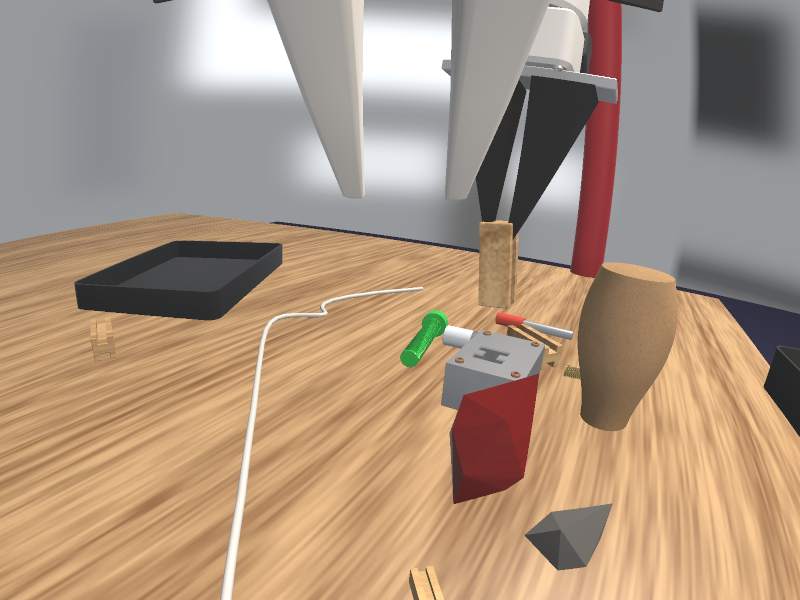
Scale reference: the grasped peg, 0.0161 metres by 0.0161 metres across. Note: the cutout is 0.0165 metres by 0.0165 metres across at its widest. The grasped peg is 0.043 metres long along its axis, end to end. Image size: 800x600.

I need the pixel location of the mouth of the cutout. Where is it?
(490, 354)

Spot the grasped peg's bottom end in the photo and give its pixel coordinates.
(497, 303)

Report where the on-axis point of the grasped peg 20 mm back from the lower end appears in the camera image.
(498, 266)

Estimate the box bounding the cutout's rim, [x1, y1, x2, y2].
[472, 346, 508, 363]

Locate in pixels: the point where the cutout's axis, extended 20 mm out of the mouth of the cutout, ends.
(495, 320)

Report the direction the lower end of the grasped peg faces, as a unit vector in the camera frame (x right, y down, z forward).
[0.02, 0.97, 0.26]

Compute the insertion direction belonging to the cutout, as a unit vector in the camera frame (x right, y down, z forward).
[-0.06, 0.95, 0.30]

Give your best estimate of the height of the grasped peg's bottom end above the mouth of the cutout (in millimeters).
29.5 mm

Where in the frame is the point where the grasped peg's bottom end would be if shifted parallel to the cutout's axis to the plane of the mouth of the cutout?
(490, 354)

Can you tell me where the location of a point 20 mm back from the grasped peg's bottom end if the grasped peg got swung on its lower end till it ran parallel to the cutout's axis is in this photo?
(502, 266)

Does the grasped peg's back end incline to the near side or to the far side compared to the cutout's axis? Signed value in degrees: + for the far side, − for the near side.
1

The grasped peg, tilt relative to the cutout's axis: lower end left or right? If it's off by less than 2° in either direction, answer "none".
Right

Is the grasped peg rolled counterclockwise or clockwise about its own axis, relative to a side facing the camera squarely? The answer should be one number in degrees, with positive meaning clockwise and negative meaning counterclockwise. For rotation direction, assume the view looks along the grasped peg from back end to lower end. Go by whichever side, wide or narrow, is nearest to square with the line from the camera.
17
